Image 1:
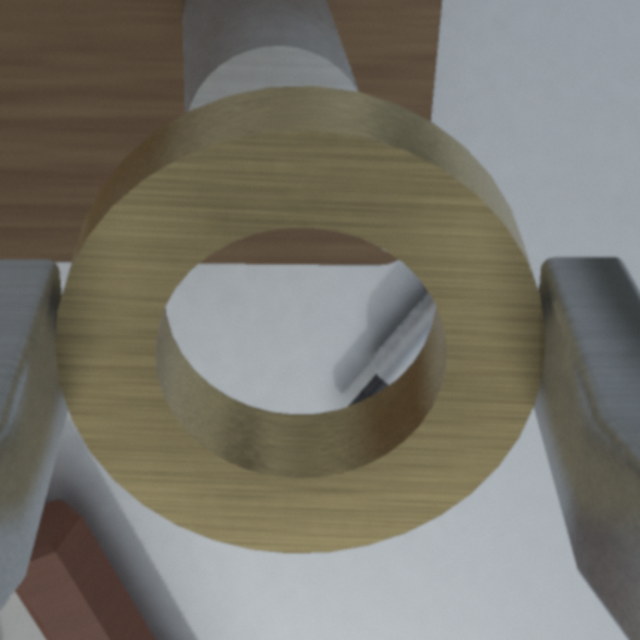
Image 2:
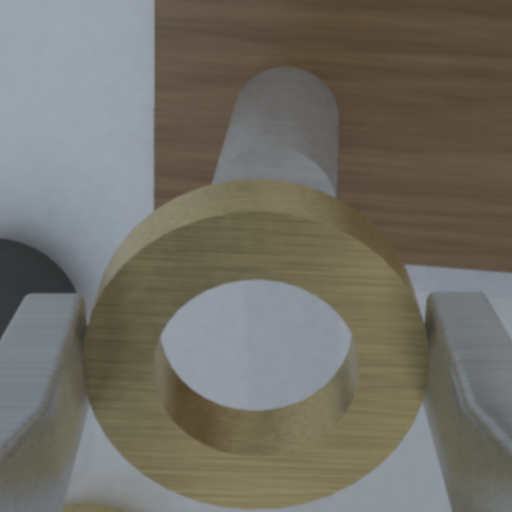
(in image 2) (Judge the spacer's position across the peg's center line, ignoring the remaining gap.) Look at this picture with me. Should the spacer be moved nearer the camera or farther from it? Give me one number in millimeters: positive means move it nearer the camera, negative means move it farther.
-0.9 mm
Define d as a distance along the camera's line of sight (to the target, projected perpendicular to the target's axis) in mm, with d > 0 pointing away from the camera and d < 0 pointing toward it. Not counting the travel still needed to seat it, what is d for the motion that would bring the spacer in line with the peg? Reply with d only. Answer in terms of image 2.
0.9
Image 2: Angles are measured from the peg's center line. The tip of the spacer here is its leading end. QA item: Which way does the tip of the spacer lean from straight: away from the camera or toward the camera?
The tip leans 2.0° away from the camera.
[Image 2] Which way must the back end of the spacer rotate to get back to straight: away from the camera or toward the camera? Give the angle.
Away from the camera, 2.0°
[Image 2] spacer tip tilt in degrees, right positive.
-4.2
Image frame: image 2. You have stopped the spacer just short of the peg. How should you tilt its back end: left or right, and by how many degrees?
Left, 4.2°
